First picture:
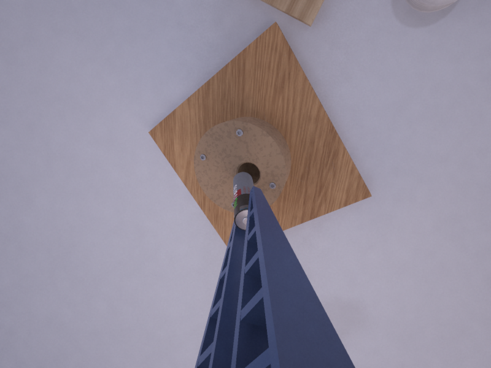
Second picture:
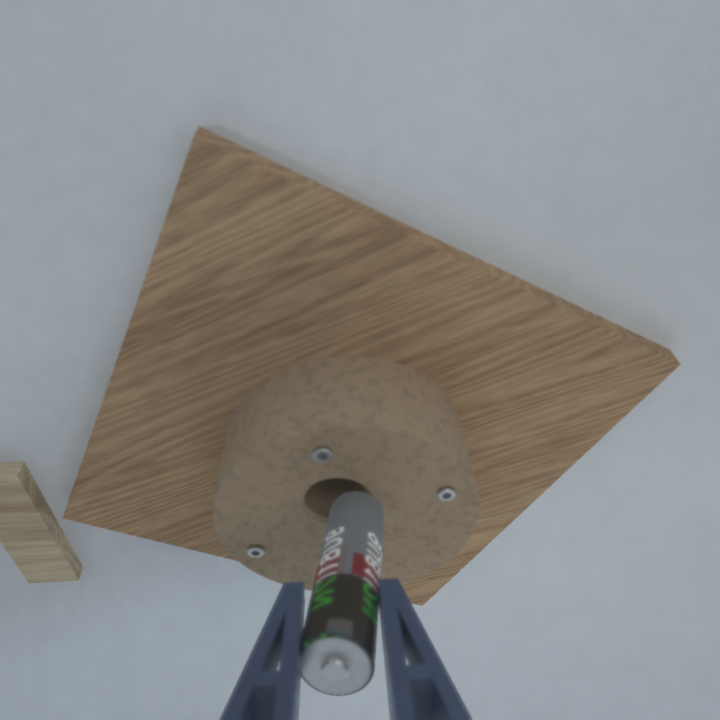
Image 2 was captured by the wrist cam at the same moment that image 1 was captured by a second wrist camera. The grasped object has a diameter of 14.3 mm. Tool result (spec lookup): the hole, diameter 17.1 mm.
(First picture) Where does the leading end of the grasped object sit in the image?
(242, 180)

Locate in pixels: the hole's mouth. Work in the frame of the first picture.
(248, 174)

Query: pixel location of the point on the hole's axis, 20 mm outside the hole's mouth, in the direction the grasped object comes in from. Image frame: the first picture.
(239, 183)

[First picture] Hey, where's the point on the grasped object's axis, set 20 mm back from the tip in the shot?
(244, 193)

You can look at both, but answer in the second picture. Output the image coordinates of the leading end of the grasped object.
(357, 514)

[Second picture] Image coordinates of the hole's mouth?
(336, 501)

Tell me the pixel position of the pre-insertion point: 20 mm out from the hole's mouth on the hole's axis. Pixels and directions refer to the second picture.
(337, 569)

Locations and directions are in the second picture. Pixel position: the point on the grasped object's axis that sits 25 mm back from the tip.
(348, 577)

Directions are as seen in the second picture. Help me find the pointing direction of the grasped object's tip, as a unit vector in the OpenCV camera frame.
[0.07, -0.31, 0.95]

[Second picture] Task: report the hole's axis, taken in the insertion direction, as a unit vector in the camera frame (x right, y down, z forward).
[-0.04, -0.62, 0.78]

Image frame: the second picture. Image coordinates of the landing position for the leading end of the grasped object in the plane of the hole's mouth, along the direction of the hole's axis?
(356, 502)

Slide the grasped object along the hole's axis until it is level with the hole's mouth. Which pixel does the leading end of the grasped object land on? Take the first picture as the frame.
(244, 179)

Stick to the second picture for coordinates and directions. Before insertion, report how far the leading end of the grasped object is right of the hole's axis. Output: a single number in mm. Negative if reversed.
5

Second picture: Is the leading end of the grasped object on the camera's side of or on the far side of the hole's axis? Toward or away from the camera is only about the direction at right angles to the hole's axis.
Far side

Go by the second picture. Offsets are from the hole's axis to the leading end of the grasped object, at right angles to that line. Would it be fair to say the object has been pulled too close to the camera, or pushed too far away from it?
pushed

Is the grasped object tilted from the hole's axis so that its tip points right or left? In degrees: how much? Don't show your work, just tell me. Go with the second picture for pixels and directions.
6 degrees right

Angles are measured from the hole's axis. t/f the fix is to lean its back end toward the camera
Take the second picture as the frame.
false

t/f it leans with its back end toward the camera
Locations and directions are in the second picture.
true
